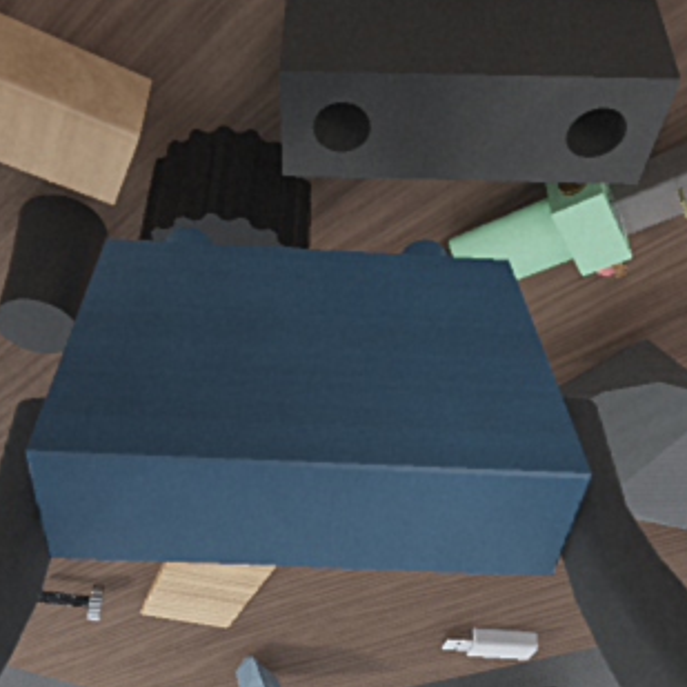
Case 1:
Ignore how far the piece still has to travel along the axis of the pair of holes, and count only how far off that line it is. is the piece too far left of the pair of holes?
yes
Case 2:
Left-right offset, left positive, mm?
26.8 mm
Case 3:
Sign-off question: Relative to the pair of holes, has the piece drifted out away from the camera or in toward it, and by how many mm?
Out away from the camera, 16.1 mm
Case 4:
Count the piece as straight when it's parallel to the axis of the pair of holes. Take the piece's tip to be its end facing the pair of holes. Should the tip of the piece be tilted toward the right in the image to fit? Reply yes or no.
yes
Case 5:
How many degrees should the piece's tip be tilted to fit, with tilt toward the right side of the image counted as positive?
4°
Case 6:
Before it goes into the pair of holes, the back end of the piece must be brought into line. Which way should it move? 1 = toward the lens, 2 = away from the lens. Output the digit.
2
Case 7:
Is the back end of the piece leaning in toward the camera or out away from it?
toward
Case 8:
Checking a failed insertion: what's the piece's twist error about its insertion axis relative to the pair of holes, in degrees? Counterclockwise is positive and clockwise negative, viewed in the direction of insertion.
-3°
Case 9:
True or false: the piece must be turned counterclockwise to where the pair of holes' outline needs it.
True
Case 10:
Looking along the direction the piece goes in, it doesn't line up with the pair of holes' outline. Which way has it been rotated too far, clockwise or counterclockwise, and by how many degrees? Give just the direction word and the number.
clockwise 3
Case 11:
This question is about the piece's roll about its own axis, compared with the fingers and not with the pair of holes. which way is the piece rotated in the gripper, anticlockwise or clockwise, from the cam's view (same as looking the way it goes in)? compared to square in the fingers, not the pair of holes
clockwise
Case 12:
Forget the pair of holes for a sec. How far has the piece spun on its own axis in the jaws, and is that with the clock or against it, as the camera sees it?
3 degrees with the clock
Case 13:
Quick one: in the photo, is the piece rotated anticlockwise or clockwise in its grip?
It's rotated clockwise in its grip.
